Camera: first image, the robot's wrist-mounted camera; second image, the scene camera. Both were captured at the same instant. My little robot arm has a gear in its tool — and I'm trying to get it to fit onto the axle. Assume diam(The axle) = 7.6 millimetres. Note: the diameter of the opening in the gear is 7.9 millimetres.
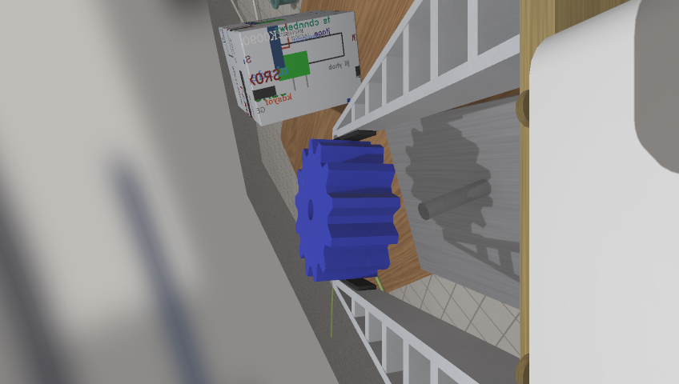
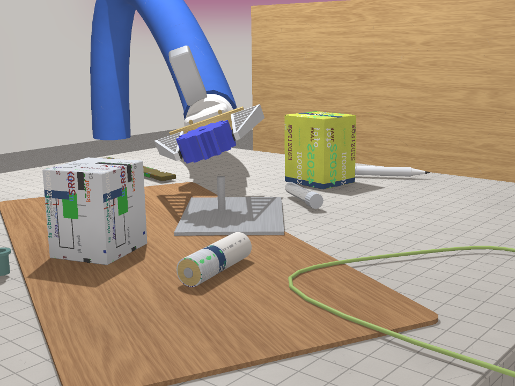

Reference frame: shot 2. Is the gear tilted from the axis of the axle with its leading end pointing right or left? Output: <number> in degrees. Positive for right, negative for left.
+18
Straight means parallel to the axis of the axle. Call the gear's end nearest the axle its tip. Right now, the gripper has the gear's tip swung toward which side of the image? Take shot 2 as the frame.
Right
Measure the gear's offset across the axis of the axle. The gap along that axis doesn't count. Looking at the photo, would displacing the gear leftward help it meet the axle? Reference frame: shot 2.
No
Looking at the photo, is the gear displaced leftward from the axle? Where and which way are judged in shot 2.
Yes
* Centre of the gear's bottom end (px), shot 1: [368, 208]
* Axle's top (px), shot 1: [423, 211]
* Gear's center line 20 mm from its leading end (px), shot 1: [320, 209]
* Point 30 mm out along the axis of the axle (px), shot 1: [360, 237]
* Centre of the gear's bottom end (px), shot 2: [210, 153]
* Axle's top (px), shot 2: [220, 176]
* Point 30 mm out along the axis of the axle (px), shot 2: [220, 145]
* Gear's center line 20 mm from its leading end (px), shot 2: [203, 133]
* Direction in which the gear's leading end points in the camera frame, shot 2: [0.32, 0.91, 0.25]
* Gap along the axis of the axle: 23.2 mm
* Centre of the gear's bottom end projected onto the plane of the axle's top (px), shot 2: [211, 176]
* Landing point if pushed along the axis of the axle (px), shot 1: [417, 190]
